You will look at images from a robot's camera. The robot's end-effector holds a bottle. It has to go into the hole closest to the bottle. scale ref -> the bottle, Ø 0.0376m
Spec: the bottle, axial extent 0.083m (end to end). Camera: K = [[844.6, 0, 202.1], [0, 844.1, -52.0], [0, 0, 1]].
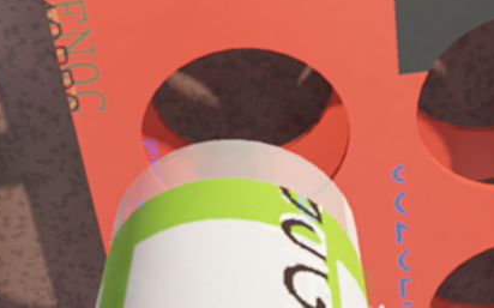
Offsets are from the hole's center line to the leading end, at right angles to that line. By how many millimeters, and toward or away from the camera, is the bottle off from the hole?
1.3 mm toward the camera.
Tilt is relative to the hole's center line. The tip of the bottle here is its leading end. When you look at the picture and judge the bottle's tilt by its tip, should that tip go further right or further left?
The tip should go further left.
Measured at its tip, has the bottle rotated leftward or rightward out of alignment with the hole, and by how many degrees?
Rightward, 3°
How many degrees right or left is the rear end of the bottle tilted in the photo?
3° left.
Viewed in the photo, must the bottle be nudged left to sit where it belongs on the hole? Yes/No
No
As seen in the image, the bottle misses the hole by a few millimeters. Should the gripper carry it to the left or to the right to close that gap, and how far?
To the right, 2.6 mm
